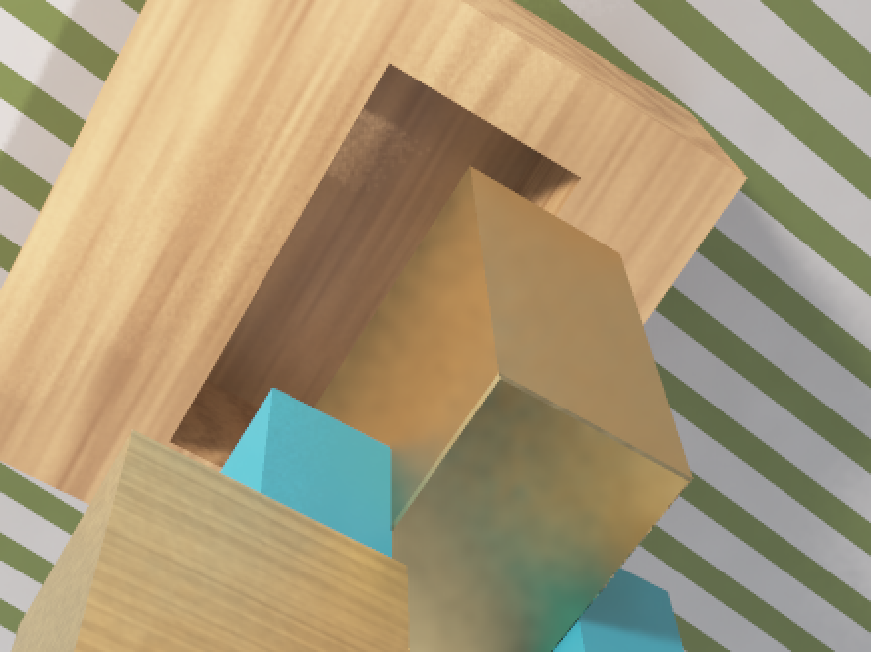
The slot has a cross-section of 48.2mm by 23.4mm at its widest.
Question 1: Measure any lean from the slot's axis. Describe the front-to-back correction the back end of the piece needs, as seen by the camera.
Leaning toward the camera
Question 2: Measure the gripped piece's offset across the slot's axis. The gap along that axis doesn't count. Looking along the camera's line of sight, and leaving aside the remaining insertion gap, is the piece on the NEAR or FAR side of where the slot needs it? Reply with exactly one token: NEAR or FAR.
FAR
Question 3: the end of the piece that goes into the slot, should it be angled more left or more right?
left
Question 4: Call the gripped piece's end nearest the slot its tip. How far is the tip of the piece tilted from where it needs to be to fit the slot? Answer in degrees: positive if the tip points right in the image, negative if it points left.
+3°
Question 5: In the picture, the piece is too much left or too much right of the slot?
Too much right
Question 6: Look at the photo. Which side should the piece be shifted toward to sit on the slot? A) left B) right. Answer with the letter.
A
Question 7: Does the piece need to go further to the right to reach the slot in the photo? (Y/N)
N
